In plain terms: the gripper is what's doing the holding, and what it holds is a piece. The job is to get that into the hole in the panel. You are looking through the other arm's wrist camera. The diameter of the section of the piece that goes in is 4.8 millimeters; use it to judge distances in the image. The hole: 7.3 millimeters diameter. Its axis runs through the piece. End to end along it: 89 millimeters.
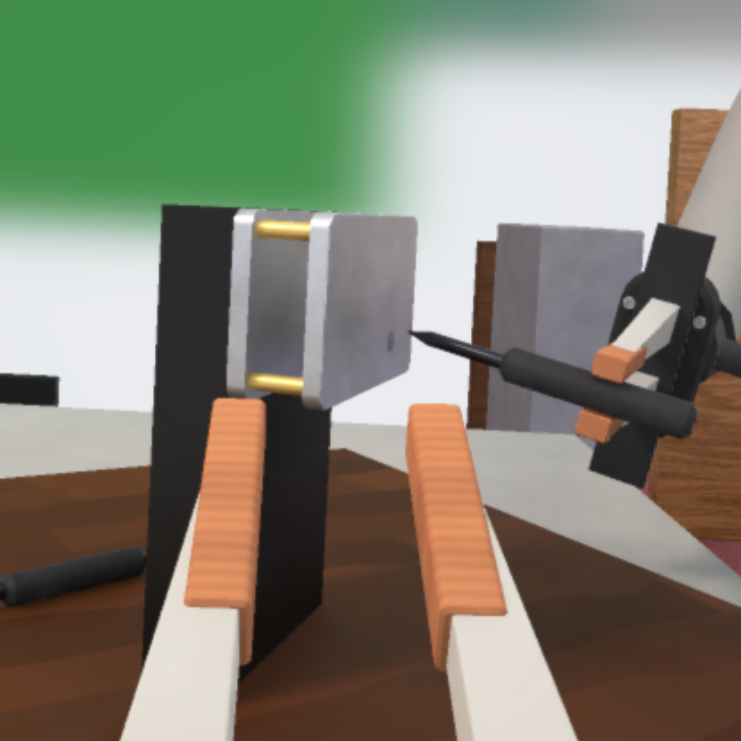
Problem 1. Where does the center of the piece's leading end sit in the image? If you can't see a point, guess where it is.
[408, 331]
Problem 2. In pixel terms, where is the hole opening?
[390, 342]
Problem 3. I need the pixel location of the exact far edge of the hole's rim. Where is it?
[393, 342]
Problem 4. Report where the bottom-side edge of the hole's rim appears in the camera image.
[389, 353]
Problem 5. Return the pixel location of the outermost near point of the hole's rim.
[387, 342]
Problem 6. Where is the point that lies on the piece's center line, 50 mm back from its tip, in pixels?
[560, 380]
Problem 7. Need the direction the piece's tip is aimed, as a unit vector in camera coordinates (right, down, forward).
[-0.86, -0.26, 0.43]
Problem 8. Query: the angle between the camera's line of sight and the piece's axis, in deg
72°
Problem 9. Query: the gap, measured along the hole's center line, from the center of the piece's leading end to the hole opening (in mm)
5 mm
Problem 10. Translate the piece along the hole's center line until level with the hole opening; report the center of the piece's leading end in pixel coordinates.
[394, 330]
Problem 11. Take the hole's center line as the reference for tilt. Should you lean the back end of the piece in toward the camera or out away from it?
away
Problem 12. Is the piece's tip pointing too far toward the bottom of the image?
No
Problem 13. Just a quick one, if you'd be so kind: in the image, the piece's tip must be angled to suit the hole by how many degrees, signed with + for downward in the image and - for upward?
+12°
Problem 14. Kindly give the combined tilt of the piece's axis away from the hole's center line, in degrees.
12°
